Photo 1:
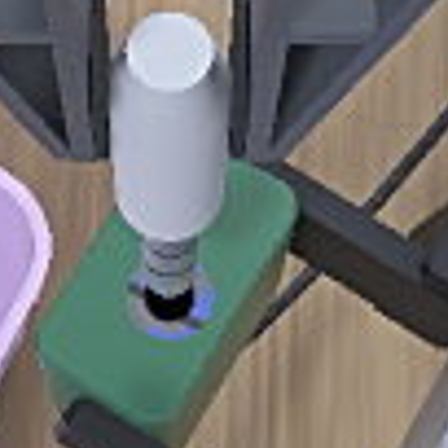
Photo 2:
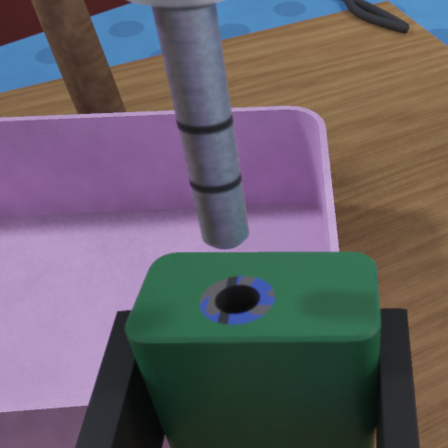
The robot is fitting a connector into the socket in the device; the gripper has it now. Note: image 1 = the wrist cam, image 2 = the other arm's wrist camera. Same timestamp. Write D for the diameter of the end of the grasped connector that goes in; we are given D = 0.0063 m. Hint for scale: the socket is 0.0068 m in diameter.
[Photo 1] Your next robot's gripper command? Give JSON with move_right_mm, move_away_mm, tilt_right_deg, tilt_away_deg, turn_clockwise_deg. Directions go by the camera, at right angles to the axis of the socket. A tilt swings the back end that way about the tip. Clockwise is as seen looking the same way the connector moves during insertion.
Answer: {"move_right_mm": 0.0, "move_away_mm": 0.0, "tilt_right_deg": 0, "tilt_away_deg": 0, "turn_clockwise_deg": 0}
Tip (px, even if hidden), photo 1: [169, 273]
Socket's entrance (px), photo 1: [169, 297]
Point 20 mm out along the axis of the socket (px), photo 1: [169, 250]
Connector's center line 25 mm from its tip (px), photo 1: [169, 205]
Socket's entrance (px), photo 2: [237, 299]
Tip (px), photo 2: [226, 240]
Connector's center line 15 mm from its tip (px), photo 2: [207, 135]
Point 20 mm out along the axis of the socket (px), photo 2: [215, 179]
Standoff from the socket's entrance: 0.0107 m
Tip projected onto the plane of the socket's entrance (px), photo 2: [237, 299]
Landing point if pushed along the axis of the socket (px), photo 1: [169, 297]
